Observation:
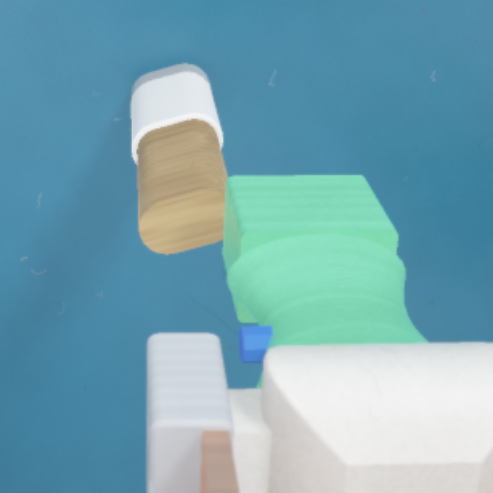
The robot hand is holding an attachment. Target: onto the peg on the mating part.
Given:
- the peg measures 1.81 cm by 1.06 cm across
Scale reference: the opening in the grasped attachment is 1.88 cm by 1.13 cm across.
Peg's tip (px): (187, 222)
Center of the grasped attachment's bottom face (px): (292, 216)
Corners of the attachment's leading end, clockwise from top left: (225, 175), (365, 173), (356, 256), (222, 258)
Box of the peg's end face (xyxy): [139, 191, 236, 254]
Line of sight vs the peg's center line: 28 degrees
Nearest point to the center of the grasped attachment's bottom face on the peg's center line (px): (190, 242)
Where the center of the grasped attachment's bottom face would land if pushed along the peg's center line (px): (285, 198)
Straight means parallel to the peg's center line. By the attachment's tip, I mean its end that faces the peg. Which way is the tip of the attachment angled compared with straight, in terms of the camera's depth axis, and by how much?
Toward the camera, 3°
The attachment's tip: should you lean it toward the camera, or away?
away
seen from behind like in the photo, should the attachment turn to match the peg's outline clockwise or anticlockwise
anticlockwise
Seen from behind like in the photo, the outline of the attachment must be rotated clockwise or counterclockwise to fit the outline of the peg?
counterclockwise
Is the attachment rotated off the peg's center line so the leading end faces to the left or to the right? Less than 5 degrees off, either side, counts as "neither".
neither
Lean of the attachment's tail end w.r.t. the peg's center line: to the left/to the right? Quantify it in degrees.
1 degree right
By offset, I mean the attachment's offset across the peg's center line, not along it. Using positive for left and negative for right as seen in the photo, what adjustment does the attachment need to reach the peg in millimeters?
+18 mm
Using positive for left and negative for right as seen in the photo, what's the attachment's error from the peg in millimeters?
-18 mm
